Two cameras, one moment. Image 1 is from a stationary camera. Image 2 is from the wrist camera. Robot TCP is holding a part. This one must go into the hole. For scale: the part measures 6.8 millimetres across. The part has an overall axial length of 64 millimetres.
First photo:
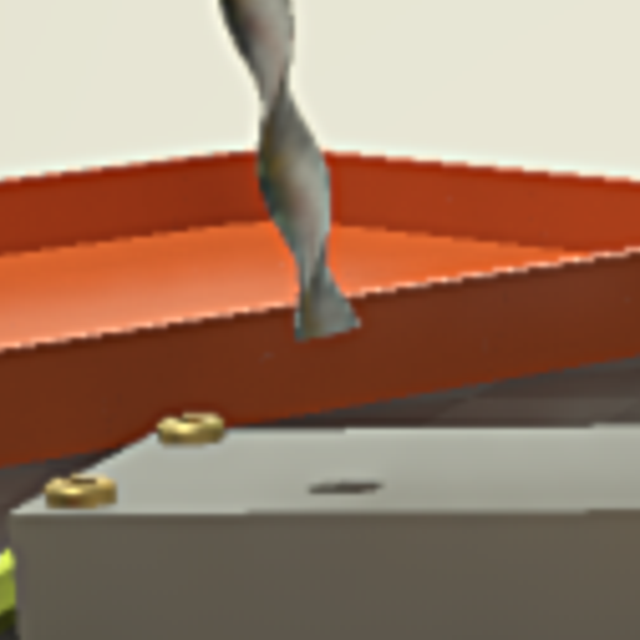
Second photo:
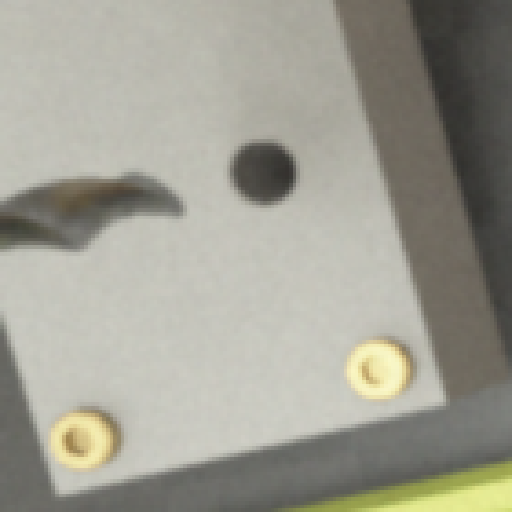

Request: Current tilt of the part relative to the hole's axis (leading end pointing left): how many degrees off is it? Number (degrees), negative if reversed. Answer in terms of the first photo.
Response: -8
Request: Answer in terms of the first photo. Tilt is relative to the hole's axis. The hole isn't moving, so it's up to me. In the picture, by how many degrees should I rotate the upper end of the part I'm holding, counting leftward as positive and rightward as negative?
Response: -8°
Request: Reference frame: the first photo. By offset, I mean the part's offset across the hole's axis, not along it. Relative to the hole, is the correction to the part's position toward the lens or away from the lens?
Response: Toward the lens
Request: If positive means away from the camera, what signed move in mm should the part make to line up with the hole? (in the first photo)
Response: -2.8 mm
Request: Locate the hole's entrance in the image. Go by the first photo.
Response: [346, 486]
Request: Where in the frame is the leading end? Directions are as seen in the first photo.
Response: [326, 333]
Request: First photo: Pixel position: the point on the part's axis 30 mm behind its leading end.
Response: [260, 26]
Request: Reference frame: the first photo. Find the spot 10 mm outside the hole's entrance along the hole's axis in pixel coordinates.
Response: [338, 385]
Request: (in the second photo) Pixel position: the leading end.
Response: [154, 195]
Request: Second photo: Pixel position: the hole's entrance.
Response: [261, 172]
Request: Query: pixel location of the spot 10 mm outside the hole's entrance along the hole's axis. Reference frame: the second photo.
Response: [204, 173]
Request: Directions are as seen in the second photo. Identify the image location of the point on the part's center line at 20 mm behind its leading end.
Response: [15, 229]
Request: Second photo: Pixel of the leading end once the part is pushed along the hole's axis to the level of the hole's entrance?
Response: [243, 191]
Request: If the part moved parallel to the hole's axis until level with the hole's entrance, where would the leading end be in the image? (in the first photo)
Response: [338, 482]
